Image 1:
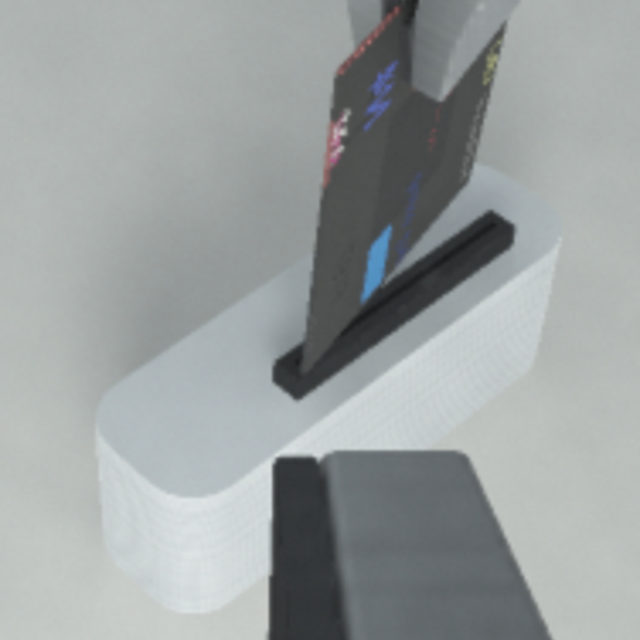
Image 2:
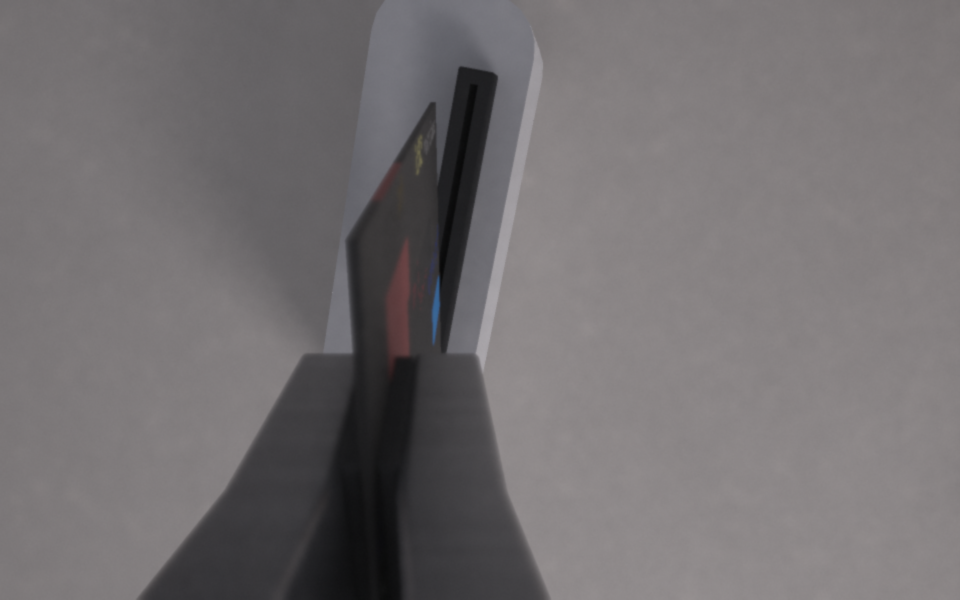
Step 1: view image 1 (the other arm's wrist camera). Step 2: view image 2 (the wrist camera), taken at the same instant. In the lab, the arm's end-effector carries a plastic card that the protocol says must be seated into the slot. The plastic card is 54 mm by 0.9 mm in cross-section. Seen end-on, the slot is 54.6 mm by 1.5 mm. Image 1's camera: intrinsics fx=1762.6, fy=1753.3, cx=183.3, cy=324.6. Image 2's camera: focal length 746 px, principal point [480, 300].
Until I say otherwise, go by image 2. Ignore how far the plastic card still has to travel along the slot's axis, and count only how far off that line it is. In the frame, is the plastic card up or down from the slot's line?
It's down from the line in the frame.
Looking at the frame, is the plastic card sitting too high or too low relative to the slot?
Too low
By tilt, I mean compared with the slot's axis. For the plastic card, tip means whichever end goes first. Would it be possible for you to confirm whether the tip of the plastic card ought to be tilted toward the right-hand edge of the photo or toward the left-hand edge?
It ought to be tilted toward the right-hand edge.
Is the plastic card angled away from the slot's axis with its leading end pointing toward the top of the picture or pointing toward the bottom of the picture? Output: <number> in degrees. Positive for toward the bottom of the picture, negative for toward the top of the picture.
-9
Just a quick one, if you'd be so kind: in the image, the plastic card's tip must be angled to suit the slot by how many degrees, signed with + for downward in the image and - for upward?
+9°
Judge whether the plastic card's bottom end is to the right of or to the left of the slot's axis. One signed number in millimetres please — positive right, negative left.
-0.9
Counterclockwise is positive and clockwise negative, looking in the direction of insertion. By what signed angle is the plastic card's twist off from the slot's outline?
+10°
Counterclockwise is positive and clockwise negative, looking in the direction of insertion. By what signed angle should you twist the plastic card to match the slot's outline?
-10°
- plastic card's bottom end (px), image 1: [387, 274]
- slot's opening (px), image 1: [399, 291]
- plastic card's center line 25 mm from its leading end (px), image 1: [401, 197]
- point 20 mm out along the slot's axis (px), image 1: [408, 216]
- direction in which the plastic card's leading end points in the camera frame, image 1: [0.00, 0.51, 0.86]
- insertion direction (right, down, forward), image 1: [0.01, 0.67, 0.74]
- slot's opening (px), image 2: [447, 230]
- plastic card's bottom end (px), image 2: [436, 253]
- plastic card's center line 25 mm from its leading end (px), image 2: [427, 301]
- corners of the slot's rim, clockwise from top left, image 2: [469, 88], [477, 89], [427, 360], [420, 359]
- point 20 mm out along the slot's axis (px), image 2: [427, 243]
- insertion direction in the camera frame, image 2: [0.12, -0.20, 0.97]
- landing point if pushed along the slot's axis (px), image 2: [443, 248]
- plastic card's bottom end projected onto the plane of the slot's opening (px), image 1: [384, 300]
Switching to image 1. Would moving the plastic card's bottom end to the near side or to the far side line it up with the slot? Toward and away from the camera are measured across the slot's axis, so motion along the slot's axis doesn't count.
far side
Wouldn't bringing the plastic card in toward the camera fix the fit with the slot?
No
